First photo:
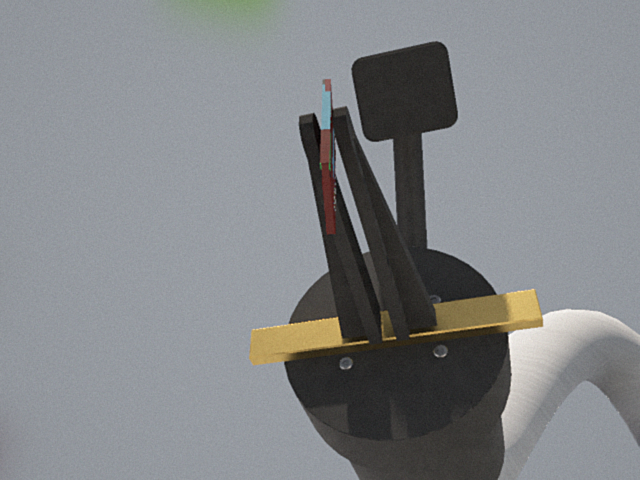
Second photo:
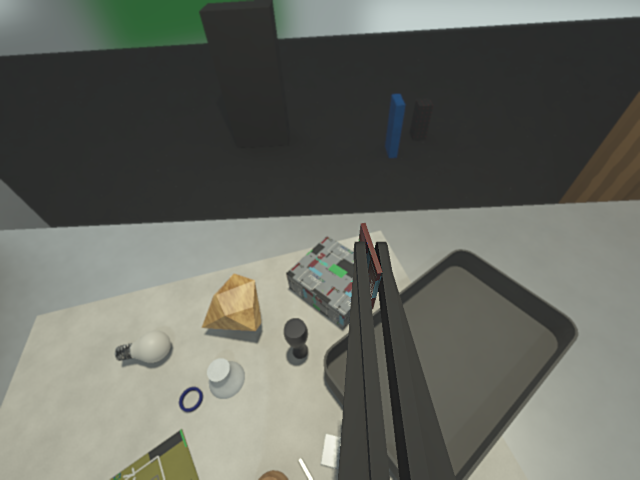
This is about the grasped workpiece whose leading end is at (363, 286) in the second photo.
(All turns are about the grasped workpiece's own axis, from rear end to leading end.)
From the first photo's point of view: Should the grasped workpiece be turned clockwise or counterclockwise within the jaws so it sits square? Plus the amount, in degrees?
10° counterclockwise
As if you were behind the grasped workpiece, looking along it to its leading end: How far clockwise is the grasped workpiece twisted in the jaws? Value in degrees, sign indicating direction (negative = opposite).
-10
